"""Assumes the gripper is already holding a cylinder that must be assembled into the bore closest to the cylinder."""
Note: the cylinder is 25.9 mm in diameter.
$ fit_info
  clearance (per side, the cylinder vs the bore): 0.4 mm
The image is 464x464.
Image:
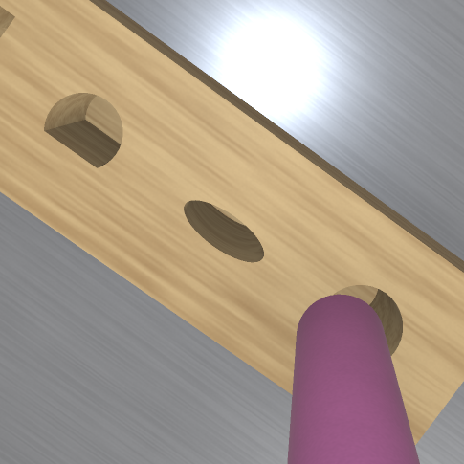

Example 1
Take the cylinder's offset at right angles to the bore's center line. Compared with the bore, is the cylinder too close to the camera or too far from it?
Too close
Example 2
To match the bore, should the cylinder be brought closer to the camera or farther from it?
Farther
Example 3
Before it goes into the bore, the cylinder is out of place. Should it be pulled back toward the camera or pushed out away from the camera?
Pushed out
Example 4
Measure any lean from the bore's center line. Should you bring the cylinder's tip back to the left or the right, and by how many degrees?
The left, 4°
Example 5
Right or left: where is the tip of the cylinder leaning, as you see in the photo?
right
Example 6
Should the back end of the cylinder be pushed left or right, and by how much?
Right, 4°
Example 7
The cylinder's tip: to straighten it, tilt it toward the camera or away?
Toward, by 2°.
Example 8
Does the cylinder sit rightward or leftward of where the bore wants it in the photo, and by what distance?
Leftward, 6 mm
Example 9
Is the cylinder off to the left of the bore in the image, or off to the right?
It's off to the left.
